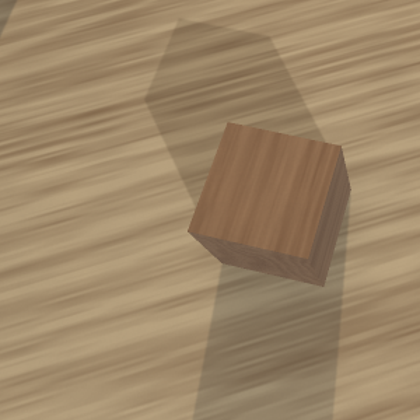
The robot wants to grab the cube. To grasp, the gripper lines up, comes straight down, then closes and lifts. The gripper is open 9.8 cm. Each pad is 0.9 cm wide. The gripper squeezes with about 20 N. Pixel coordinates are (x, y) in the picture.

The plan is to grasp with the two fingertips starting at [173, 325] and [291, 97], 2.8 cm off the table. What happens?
It's held firmly, and lifts cleanly.
